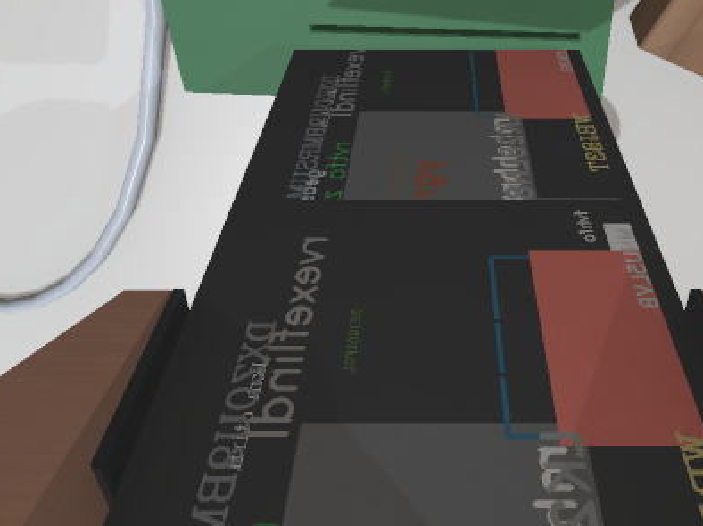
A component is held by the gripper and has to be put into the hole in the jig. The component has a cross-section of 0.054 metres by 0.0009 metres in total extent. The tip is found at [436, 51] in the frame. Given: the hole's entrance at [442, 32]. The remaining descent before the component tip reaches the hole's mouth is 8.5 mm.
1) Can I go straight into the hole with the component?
Not yet. Tilt the component's back end 7° to the left, pivoting on its tip. Then guide it straight in.
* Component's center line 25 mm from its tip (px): [436, 124]
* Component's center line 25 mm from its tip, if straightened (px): [417, 124]
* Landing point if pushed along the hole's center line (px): [442, 31]
